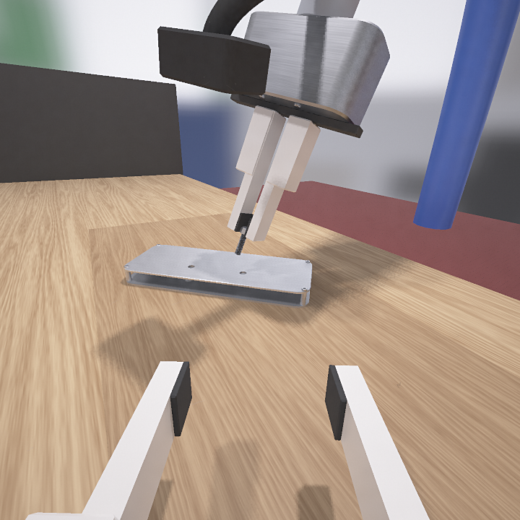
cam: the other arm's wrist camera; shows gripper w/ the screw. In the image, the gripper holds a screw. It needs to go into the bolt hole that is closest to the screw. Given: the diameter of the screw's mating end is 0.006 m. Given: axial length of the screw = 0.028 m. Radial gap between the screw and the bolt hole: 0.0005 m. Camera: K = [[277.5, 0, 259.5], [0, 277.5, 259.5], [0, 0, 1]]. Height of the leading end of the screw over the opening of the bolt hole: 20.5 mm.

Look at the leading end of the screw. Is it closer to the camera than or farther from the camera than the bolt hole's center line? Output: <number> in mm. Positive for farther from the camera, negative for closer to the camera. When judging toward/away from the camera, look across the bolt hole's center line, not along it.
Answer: 0.4

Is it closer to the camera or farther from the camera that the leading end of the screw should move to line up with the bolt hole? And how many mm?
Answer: 0.4 mm closer

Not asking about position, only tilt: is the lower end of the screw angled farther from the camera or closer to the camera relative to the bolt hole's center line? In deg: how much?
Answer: Unclear from this view: somewhere between 21.0° closer and 7.0° farther. I'd look again from closer, or from another side.

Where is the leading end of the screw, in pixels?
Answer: (237, 254)

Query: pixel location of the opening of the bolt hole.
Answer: (243, 272)

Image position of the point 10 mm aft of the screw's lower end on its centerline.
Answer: (240, 244)

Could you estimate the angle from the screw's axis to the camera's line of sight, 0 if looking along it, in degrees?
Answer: 71.0

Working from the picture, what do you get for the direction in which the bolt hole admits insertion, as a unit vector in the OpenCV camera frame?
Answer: [-0.03, 0.91, 0.41]

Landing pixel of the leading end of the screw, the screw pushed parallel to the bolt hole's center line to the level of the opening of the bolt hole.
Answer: (237, 272)

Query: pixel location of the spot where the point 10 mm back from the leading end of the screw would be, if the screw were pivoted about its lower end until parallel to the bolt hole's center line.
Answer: (237, 244)
